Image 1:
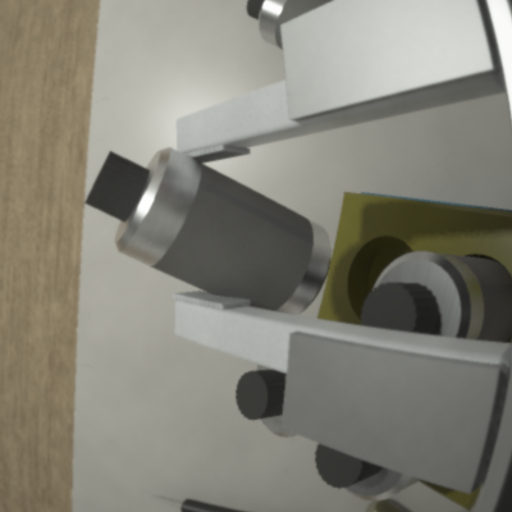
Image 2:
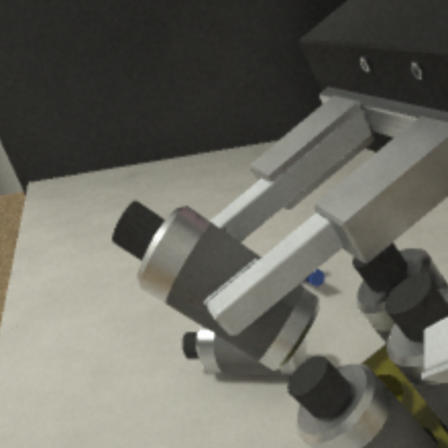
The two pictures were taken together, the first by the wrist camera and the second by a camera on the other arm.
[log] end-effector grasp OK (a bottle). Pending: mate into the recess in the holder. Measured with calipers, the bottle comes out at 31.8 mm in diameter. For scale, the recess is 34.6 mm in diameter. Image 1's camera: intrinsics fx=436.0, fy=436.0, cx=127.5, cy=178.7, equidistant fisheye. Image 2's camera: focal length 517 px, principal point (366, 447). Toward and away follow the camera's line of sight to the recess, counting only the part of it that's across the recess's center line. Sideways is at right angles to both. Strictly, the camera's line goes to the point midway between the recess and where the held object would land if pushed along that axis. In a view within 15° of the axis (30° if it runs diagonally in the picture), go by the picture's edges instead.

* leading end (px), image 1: (301, 274)
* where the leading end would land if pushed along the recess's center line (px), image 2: (366, 406)
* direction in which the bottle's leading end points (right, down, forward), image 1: [0.90, 0.44, 0.08]
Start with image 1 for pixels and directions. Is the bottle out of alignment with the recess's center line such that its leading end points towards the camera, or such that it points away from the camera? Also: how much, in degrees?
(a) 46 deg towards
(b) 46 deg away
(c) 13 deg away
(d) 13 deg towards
d
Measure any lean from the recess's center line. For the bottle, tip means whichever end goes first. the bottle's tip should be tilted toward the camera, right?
no
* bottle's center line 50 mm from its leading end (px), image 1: (155, 205)
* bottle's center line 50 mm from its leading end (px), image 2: (174, 254)
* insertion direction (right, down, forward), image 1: [0.92, 0.17, 0.36]
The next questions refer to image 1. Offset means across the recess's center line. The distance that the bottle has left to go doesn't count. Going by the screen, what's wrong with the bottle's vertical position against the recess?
It's high
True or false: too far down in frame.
False
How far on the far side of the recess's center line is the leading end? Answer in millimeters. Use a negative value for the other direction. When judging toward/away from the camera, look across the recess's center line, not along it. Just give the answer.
0.4
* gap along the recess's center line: 44.6 mm
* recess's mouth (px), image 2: (368, 406)
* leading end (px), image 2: (299, 336)
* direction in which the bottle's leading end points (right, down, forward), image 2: [0.81, 0.49, 0.34]
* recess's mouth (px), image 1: (382, 282)
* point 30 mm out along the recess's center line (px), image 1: (332, 280)
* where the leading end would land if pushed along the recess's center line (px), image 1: (381, 278)
